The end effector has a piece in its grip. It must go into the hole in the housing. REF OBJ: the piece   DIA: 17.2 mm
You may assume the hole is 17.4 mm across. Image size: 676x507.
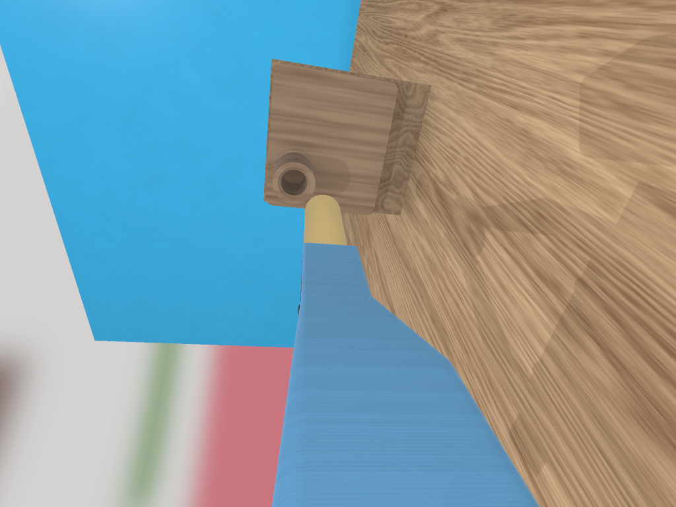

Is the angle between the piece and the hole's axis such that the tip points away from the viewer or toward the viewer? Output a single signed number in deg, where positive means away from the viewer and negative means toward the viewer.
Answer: -1
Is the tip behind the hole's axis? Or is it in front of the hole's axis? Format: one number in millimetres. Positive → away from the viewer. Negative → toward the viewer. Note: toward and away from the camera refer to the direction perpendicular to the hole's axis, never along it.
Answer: -4.2
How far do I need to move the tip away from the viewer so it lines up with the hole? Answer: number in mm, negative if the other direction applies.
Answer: 4.2
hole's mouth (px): (294,183)
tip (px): (322,211)
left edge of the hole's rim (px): (280,184)
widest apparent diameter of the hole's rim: 27 px
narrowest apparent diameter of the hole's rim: 26 px
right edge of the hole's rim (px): (307,182)
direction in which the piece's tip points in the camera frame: [-0.07, -0.47, 0.88]
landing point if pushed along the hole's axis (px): (314,175)
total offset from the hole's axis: 14.6 mm
